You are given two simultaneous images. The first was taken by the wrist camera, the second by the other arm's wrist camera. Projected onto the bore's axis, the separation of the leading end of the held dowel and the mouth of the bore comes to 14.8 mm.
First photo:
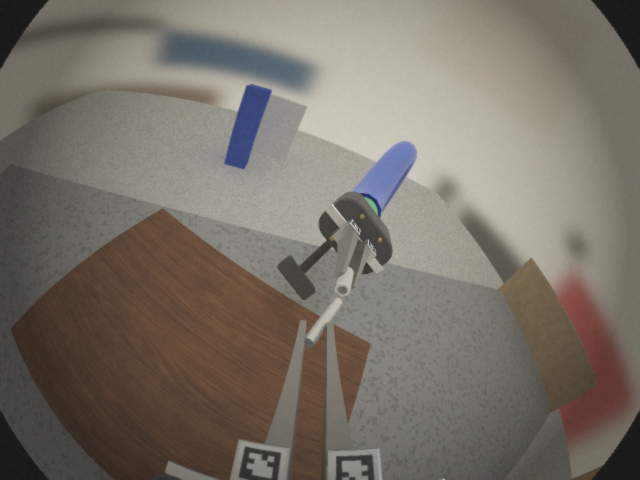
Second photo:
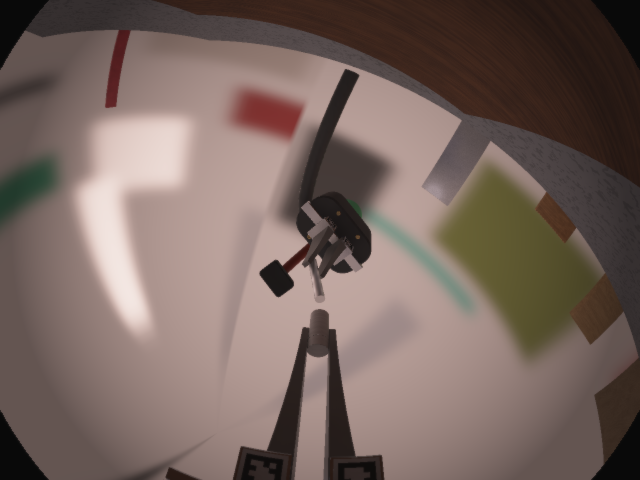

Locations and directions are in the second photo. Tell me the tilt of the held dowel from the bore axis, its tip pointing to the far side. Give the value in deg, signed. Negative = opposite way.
+6
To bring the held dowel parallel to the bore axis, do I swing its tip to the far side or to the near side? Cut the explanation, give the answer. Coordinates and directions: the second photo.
near side
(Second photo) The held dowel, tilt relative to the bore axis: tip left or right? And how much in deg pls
right, 11°
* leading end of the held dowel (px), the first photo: [337, 302]
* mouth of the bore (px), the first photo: [342, 290]
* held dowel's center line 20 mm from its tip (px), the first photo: [326, 318]
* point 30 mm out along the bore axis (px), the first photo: [335, 316]
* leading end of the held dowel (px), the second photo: [320, 299]
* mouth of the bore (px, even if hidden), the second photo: [319, 315]
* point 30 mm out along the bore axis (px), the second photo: [321, 287]
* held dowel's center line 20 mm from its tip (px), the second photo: [316, 280]
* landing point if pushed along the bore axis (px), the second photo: [319, 314]
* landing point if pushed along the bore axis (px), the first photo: [340, 290]
